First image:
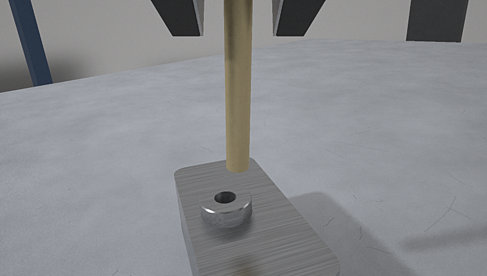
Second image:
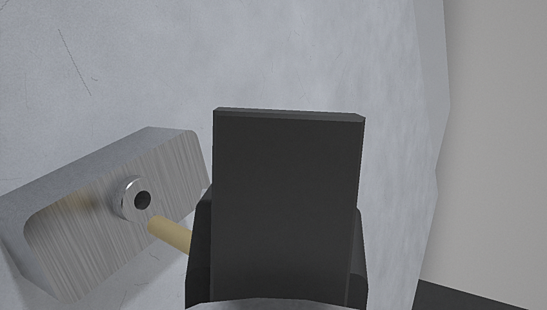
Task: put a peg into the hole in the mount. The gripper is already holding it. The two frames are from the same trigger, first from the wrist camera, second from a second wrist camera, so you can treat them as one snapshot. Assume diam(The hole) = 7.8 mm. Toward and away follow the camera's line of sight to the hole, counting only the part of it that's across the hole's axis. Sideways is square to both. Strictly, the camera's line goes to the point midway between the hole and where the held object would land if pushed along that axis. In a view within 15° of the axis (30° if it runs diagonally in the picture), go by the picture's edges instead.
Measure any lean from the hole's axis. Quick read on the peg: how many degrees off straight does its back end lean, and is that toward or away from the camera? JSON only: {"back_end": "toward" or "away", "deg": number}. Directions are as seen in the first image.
{"back_end": "toward", "deg": 6}
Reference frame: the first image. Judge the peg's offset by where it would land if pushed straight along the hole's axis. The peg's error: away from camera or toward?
Toward the camera.
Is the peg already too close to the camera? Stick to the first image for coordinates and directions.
Yes
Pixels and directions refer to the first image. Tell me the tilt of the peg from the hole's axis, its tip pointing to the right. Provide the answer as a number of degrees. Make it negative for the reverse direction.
-3
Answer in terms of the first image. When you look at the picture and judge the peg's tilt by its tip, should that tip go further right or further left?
The tip should go further right.
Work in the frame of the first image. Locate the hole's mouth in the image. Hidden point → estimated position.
(225, 197)
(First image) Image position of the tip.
(237, 166)
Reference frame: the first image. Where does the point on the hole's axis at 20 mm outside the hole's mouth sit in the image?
(220, 144)
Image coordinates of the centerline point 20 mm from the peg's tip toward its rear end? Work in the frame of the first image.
(237, 107)
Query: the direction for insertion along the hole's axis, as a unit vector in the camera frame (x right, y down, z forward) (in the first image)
[0.06, 0.93, 0.36]
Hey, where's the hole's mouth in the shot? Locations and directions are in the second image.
(142, 200)
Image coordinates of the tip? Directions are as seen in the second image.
(156, 224)
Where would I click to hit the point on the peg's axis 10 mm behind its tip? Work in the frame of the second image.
(172, 233)
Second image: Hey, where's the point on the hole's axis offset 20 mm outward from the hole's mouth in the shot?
(177, 209)
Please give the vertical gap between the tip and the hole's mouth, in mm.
14.6
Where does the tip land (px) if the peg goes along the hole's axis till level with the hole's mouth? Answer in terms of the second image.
(131, 216)
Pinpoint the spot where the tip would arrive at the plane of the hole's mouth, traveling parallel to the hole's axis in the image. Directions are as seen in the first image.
(240, 205)
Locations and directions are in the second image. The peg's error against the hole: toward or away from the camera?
Toward
